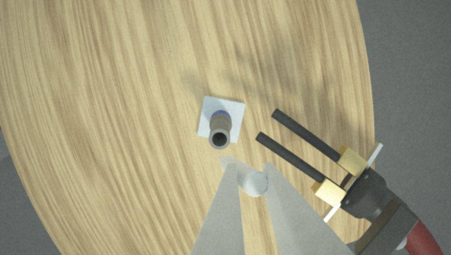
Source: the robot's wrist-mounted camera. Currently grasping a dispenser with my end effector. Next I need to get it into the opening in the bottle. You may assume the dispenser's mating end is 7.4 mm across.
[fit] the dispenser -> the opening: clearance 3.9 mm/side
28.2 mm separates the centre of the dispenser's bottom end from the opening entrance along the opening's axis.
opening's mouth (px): (219, 139)
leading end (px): (218, 156)
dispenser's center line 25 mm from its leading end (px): (223, 160)
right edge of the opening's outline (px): (227, 139)
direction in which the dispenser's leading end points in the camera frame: [-0.17, 0.00, 0.99]
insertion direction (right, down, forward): [0.00, -0.27, 0.96]
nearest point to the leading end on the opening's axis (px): (218, 148)
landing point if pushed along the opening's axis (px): (219, 146)

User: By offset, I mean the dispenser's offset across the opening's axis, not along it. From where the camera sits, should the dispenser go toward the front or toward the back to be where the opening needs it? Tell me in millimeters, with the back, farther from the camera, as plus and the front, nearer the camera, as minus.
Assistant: -8 mm

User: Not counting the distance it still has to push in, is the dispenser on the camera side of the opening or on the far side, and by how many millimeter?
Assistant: On the far side, 8 mm.

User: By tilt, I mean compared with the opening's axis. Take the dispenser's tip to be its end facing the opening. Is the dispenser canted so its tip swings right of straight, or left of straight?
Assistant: Left

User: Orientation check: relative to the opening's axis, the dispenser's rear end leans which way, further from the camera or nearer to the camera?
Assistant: nearer
